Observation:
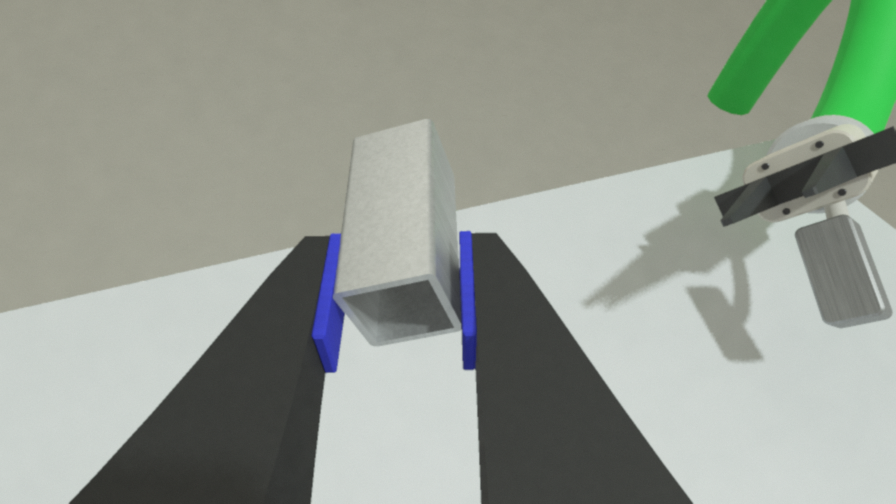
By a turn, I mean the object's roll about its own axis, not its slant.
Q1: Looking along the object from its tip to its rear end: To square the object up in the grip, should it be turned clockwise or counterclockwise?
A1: counterclockwise
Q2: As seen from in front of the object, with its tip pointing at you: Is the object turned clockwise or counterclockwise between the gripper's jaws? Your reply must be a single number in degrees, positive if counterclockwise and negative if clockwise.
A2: -16
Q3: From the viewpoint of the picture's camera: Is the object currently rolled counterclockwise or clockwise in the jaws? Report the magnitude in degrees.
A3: counterclockwise, 16°
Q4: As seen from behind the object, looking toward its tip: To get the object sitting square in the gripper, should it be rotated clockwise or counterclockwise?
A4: clockwise
